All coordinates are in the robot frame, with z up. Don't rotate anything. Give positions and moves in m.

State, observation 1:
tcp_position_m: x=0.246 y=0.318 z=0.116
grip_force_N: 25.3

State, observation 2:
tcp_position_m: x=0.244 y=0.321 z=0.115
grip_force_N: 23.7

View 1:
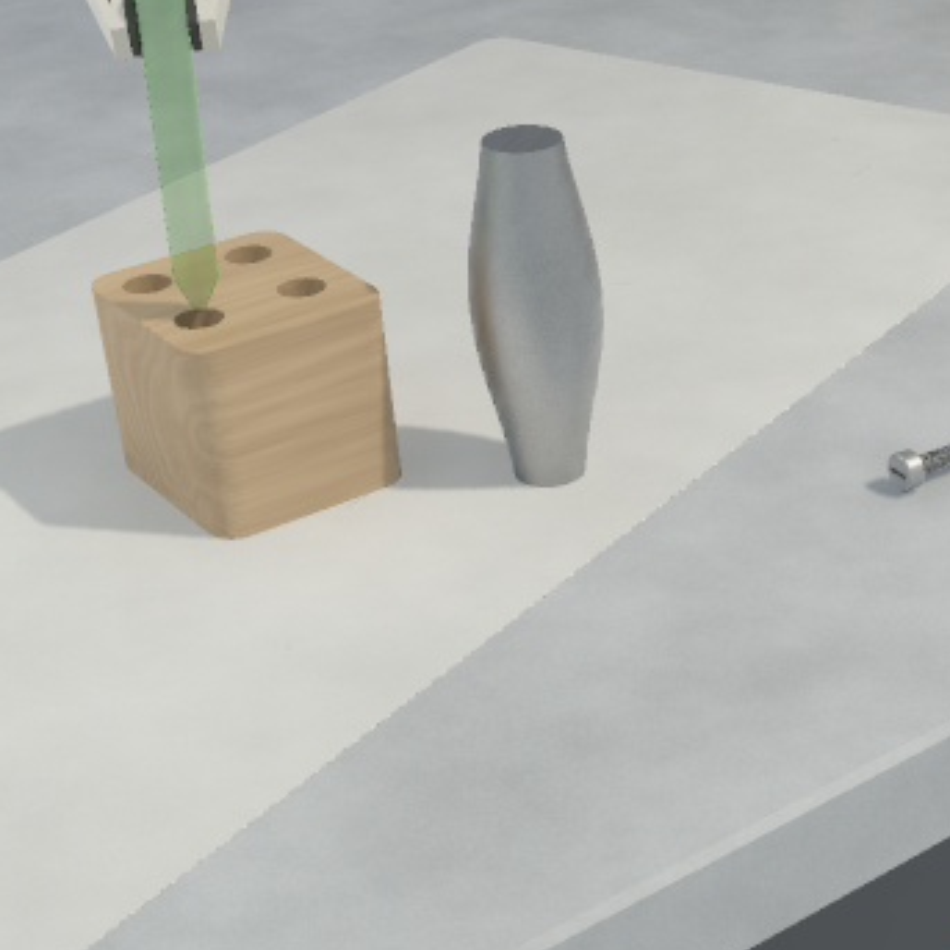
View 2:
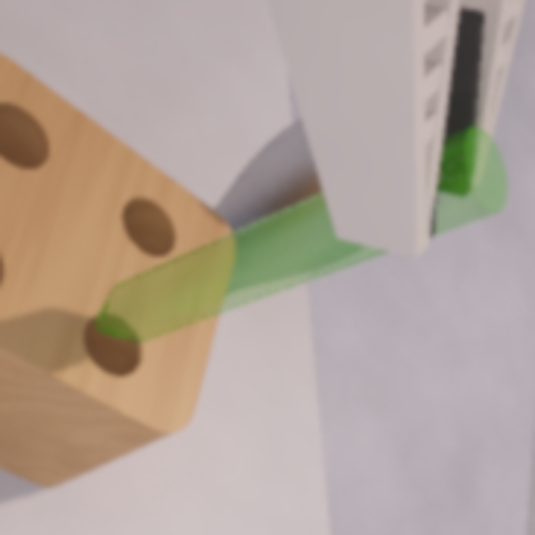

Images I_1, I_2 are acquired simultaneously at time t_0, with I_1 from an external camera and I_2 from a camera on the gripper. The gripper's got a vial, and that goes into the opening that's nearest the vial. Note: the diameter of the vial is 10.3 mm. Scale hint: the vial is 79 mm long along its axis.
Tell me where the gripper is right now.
x=0.244 y=0.321 z=0.115
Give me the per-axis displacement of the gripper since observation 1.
x=-0.002 y=0.003 z=-0.001
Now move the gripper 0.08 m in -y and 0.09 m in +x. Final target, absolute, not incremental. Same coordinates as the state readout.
x=0.334 y=0.241 z=0.115
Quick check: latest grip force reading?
23.7 N
